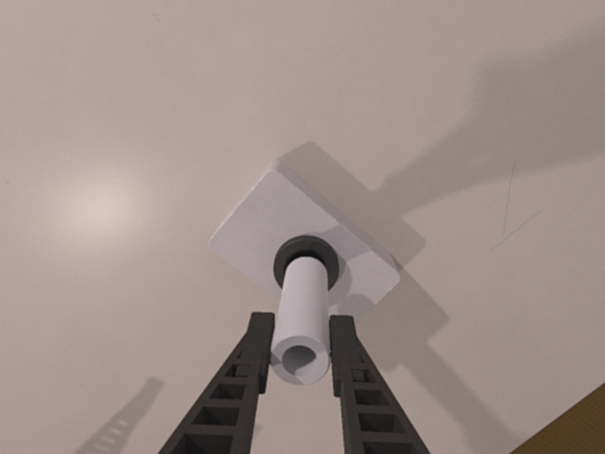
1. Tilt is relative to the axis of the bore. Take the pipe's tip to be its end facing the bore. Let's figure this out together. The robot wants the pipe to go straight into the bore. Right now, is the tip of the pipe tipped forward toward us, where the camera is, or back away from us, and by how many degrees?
Back away from us, 2.0 degrees.
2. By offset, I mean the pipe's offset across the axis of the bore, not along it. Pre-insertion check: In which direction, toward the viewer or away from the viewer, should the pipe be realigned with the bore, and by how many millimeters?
Away from the viewer, 3.6 mm
